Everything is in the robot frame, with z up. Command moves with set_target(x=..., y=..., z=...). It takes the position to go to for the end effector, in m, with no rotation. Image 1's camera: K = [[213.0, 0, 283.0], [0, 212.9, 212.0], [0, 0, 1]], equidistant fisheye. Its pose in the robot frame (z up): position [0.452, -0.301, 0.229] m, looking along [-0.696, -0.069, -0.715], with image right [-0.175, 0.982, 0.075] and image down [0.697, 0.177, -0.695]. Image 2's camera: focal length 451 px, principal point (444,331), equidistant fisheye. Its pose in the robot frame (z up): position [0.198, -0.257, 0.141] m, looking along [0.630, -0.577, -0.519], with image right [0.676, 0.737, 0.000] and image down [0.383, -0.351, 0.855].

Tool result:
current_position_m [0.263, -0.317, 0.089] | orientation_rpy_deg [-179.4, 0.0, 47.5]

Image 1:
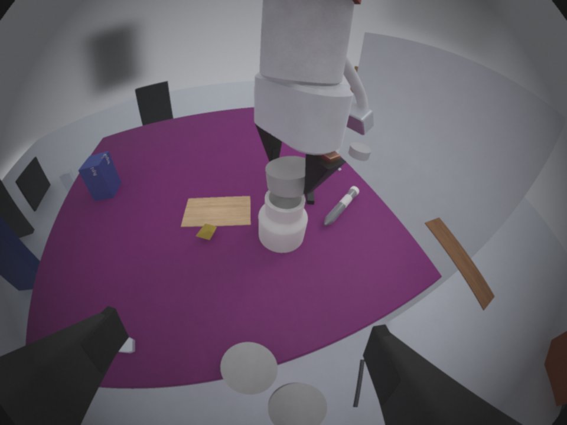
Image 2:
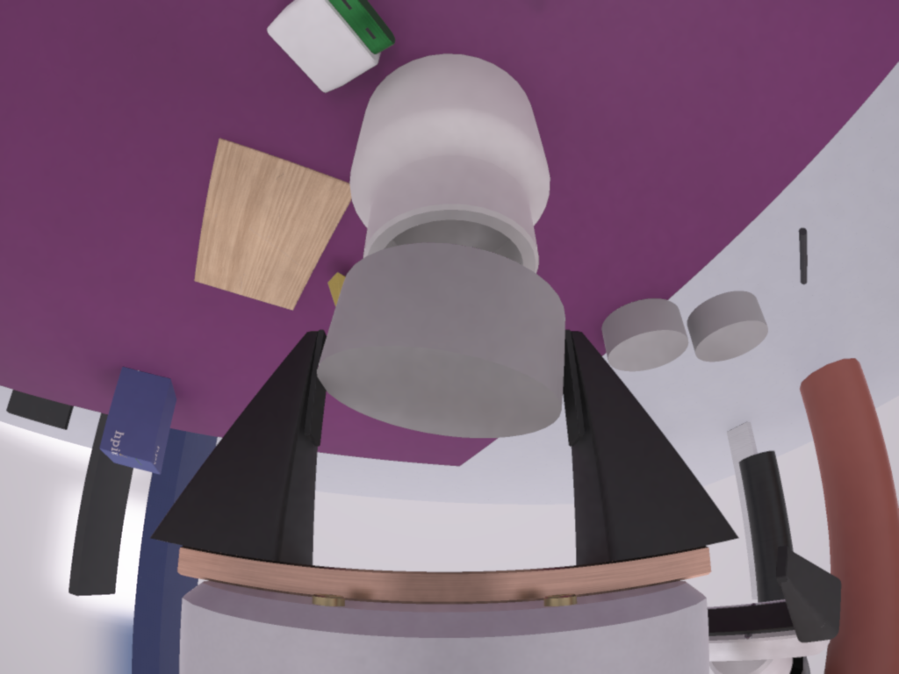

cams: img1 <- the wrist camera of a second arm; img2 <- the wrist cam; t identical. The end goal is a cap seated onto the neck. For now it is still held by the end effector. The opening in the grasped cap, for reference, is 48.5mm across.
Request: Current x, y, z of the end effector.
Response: [0.263, -0.317, 0.089]
